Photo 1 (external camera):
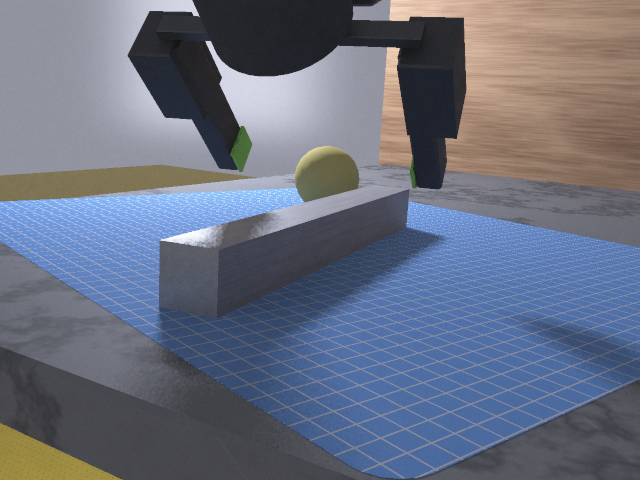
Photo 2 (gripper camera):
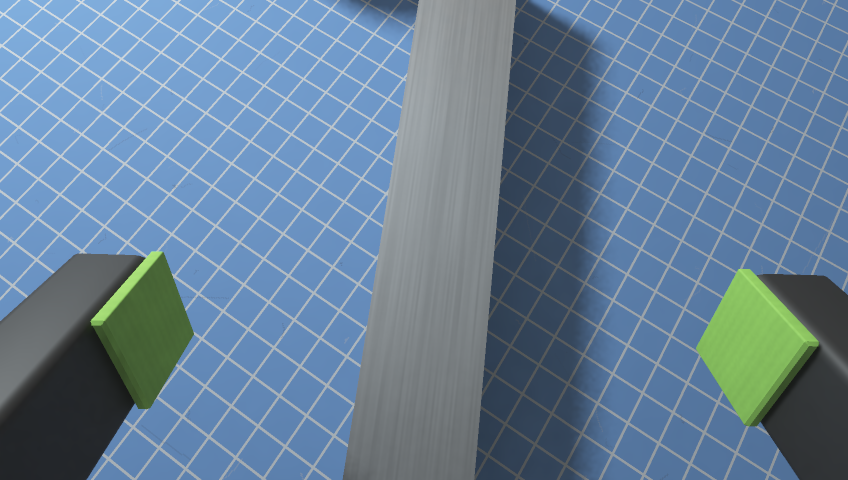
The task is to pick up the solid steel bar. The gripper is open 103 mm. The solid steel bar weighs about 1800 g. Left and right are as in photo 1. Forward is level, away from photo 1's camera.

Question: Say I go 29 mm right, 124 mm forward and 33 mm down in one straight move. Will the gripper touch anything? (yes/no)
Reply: no
